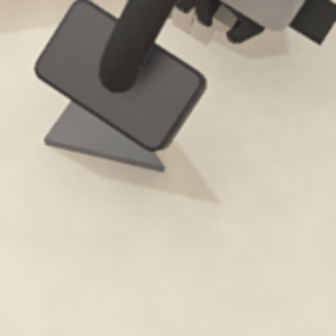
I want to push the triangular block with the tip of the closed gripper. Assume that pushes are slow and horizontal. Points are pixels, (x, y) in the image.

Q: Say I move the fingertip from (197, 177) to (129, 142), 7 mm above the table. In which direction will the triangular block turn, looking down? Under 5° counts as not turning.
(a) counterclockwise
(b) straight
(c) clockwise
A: c
